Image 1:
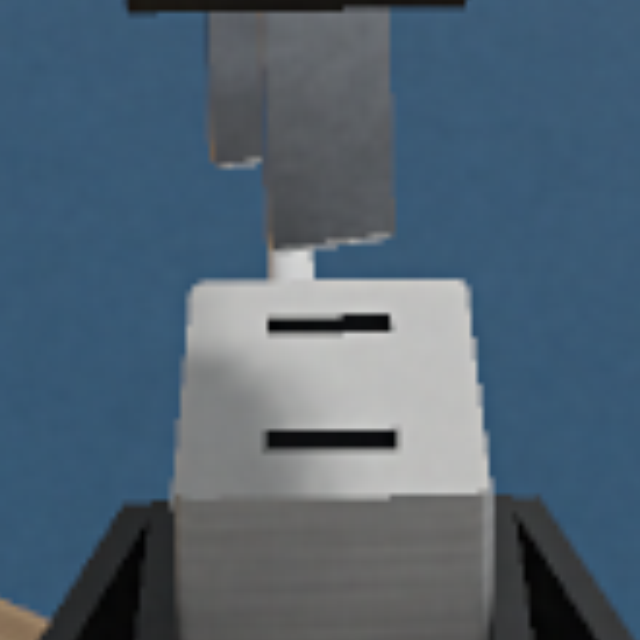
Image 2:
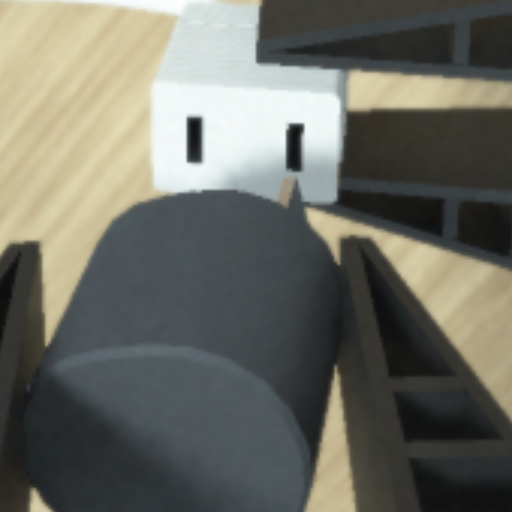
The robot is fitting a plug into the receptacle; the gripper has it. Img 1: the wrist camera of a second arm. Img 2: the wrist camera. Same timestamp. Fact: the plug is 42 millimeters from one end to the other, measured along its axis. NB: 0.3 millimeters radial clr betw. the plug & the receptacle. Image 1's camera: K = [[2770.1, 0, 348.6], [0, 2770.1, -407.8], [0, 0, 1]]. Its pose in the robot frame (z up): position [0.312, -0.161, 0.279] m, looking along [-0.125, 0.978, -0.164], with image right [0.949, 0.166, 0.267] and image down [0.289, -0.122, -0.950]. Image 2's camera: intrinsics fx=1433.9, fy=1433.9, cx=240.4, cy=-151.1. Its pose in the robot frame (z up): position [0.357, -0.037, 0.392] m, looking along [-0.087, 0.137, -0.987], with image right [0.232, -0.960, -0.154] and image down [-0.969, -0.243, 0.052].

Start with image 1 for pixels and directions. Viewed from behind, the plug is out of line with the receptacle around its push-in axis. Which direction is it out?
Counterclockwise
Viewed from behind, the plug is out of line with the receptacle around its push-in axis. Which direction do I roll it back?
Clockwise
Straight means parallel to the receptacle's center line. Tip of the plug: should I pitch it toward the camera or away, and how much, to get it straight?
Away, 3.7°
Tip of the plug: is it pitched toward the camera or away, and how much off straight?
Toward, 3.7°
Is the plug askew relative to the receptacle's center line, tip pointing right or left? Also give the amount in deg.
0.9° right
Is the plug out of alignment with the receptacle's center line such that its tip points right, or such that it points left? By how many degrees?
0.9° right
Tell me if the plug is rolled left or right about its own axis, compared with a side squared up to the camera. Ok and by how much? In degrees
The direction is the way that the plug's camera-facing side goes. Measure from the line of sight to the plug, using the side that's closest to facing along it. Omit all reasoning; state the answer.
14.0° right
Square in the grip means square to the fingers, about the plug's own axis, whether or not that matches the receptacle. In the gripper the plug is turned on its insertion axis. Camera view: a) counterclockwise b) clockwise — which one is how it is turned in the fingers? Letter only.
a
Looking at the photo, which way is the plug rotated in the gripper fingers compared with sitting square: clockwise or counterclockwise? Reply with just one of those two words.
counterclockwise
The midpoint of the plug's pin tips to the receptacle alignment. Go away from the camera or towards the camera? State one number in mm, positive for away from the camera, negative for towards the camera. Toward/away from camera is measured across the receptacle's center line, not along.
1.5
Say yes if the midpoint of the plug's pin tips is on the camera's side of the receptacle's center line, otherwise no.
Yes
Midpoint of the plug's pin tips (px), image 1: (298, 200)
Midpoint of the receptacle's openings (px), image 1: (330, 380)
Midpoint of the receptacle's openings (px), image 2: (244, 143)
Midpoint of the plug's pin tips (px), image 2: (245, 203)
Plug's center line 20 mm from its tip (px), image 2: (210, 310)
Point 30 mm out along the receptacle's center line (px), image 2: (209, 290)
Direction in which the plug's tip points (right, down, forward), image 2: [0.19, -0.34, 0.92]
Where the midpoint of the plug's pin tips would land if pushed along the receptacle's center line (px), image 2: (256, 155)
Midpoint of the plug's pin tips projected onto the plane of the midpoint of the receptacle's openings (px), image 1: (301, 394)
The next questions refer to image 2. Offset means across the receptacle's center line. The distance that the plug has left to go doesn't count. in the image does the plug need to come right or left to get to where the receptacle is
left
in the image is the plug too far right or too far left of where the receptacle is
too far right
